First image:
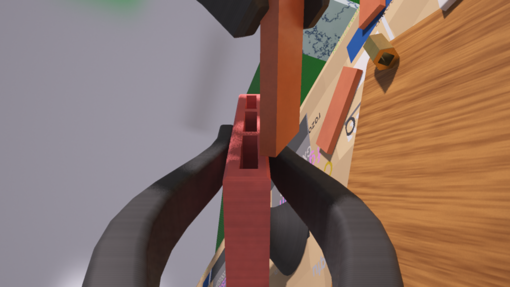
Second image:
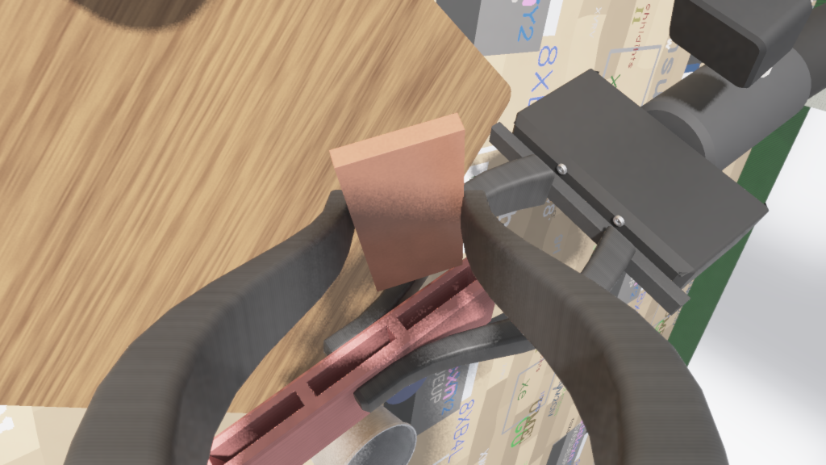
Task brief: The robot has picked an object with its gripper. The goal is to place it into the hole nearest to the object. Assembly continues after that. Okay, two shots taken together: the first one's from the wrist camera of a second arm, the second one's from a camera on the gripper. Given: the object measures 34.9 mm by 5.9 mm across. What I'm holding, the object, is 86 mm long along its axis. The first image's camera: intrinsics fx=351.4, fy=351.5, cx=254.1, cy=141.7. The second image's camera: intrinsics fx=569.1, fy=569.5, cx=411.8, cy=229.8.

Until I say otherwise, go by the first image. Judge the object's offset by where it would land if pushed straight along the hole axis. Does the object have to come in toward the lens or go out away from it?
in

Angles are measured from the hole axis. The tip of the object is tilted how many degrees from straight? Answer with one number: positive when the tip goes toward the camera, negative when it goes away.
+3°

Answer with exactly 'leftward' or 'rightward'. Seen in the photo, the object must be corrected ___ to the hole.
leftward

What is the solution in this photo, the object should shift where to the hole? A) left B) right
A

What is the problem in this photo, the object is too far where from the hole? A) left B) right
B
